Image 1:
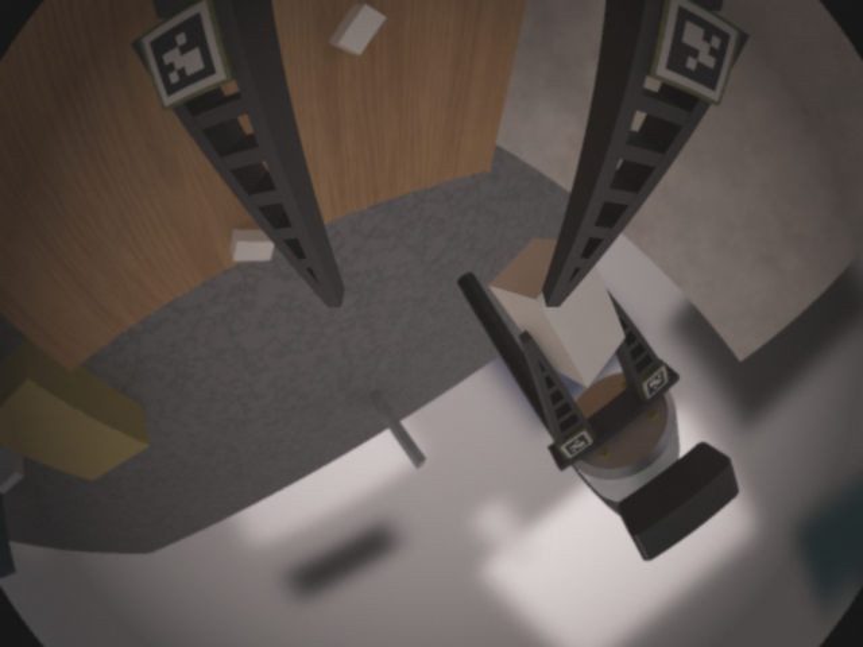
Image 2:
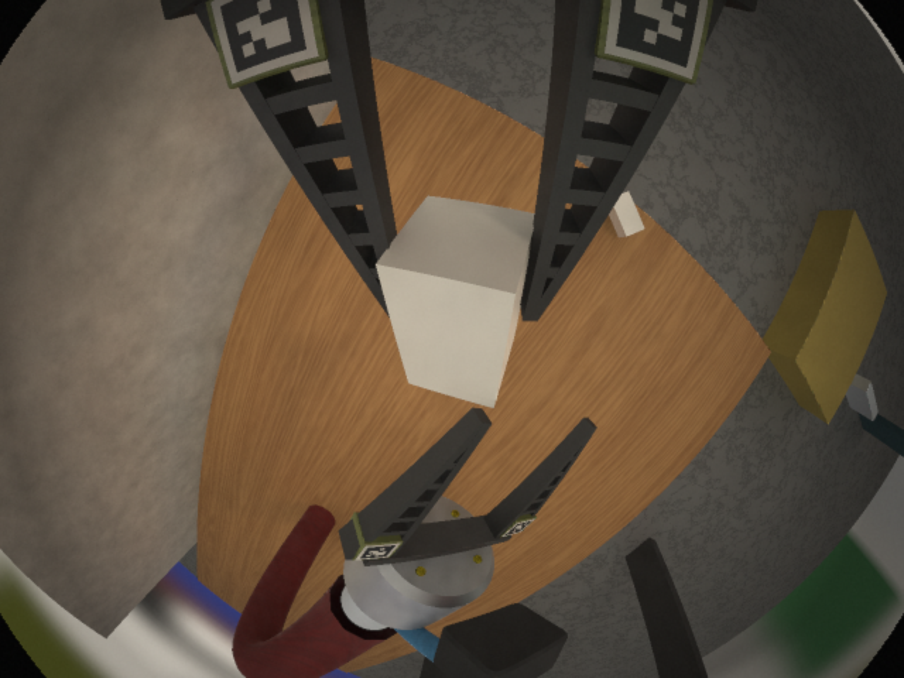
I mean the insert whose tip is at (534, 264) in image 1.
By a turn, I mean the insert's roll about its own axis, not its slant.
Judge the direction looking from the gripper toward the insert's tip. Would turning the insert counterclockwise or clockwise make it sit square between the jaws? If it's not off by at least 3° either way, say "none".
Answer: counterclockwise
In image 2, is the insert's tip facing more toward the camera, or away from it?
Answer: away
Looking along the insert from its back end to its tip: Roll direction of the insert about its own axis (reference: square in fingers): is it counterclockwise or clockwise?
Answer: clockwise
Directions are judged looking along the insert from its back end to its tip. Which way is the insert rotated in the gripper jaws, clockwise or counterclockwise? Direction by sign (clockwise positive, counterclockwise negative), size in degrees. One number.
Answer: 17
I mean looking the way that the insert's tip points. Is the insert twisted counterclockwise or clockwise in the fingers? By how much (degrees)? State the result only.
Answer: clockwise, 17°
